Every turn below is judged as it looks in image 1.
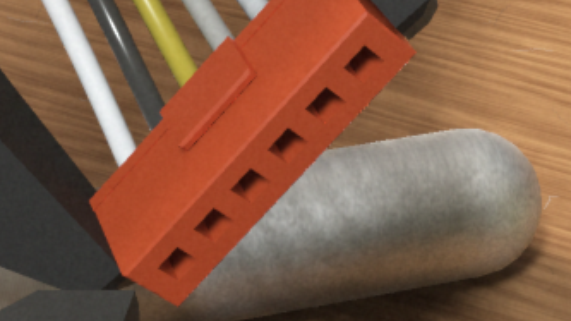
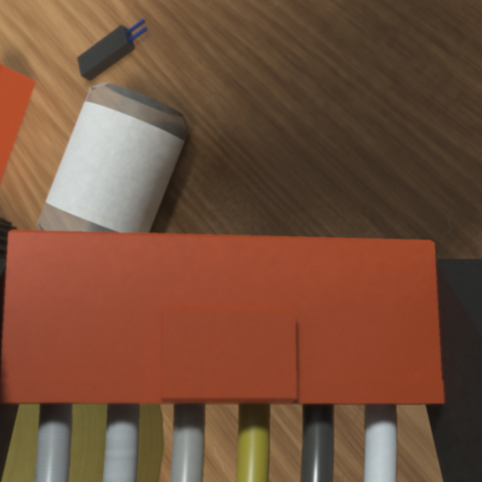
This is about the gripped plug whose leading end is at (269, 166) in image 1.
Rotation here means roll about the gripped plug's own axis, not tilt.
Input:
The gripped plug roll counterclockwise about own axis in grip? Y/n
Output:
Yes
